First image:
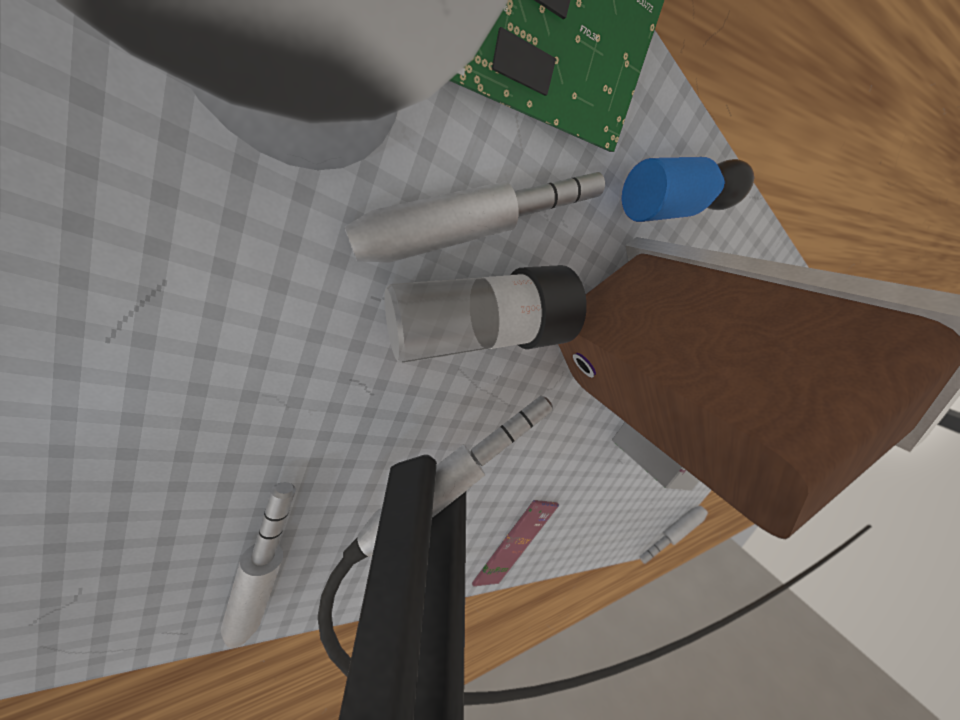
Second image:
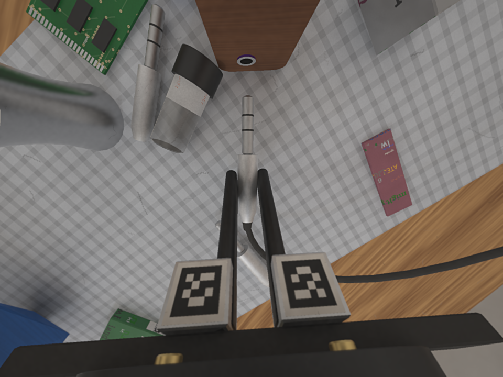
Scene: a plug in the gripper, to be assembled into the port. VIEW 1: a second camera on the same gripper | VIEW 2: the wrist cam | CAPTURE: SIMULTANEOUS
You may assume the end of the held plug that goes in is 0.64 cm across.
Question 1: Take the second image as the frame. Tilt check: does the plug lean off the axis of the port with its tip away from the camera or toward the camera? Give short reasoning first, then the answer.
If it were straight, the plug would be seen about 77° from end-on
It's seen about 74° from end-on
Its tail end leans 77 - 74 = 3° toward the camera, so its tip points away from the camera
So: Away
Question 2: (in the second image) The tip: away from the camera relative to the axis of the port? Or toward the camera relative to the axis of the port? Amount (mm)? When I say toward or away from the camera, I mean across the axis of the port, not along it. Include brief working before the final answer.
The second image: tip at (248, 96), port at (246, 61)
The first image: tip at (548, 401), port at (583, 365)
Let g be the gap along the axis, d the offset away from the second image's camera, and s the offset to the right in the second image
s ≈ 0.0 mm
In the second image it looks 14.7 mm out along the axis: 0.93 g + 0.37 d = 14.7
In the first image it looks 2.2 mm across the axis (down is positive): -0.74 d + 0.67 s = 2.2
Solving: g = 17.0 mm, d = -3.0 mm
So: Toward, 3.0 mm
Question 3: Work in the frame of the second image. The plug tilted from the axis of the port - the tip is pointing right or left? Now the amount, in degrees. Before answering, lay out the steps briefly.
Tip at (248, 96)
50 mm back along its center line: (247, 188)
If it were straight, that would be at (252, 187)
The difference has a component of 4.8 px left
At about 1.66 px/mm, that's 4.8 / 1.66 = 2.9 mm
Its tail end leans asin(2.9 / 50) = 3° that way, so its tip points right
So: Right, 3°
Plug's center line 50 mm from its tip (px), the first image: (421, 500)
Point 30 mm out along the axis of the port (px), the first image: (512, 420)
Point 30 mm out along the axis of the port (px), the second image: (249, 123)
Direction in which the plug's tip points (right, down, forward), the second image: [0.01, -0.97, -0.22]
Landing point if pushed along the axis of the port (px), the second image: (246, 58)
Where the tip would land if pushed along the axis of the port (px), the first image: (589, 369)
